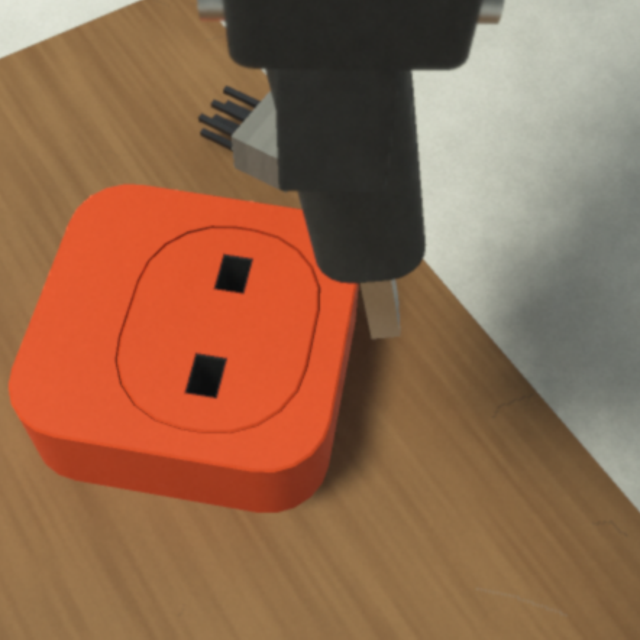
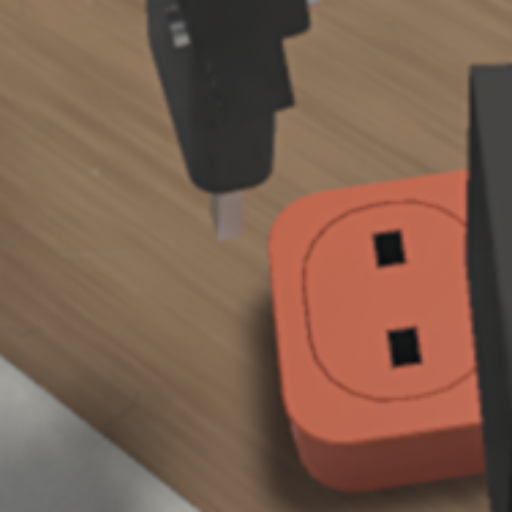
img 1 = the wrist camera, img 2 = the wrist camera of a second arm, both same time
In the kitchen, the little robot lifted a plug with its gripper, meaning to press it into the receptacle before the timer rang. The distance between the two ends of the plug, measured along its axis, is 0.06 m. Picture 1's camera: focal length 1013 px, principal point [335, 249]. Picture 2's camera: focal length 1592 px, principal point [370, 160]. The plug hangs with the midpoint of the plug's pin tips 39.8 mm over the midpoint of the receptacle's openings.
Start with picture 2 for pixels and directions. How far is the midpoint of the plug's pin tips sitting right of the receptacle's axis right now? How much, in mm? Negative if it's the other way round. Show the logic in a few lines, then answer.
Tip at [209, 172], receptacle at [396, 296]
Gap along the axis ≈ 39.8 mm
Pushed straight in, it lands at [245, 291]
Its miss has a component of 146.5 px left
Scale that way ≈ 5.23 px/mm
Offset = 146.5 / 5.23 = 28.0 mm
Answer: -28.0
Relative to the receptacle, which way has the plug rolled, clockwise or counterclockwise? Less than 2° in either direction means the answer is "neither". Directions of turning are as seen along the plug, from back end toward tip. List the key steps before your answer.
Across its tip, its midline runs from [198, 175] to [220, 170]
Matched to the receptacle, that would run from [197, 173] to [221, 172]
So it's rolled about 10° counterclockwise
Answer: counterclockwise
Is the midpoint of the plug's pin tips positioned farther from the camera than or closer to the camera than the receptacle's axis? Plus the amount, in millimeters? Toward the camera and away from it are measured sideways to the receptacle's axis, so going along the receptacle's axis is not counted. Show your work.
Picture 2: tip at [209, 172], receptacle at [396, 296]
Picture 1: tip at [382, 257], receptacle at [220, 322]
Let g be the gap along the axis, d the offset away from picture 2's camera, and s the offset to the right in picture 2
s ≈ -28.0 mm
In picture 2 it looks 25.8 mm out along the axis: 0.51 g + 0.85 d + 0.08 s = 25.8
In picture 1 it looks 6.2 mm out along the axis: 0.5 g - 0.84 d + 0.22 s = 6.2
Solving: g = 39.9 mm, d = 9.0 mm
Answer: 9.0 mm farther
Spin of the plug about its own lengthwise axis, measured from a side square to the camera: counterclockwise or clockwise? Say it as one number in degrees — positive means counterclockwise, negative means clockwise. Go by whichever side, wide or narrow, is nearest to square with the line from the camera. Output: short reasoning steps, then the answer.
Across its tip, its midline runs from [198, 175] to [220, 170]
Square to the camera, that would run from [197, 172] to [221, 172]
So it's rolled about 14° counterclockwise
Answer: +14
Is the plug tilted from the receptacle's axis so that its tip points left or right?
left
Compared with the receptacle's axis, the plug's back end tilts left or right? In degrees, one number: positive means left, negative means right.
-10
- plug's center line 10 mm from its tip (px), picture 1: [375, 215]
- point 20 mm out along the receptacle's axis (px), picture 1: [212, 264]
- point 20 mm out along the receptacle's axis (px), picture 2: [388, 240]
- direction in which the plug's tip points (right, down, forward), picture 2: [-0.08, 0.58, 0.81]
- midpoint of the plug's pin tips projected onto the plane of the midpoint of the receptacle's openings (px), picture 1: [368, 378]
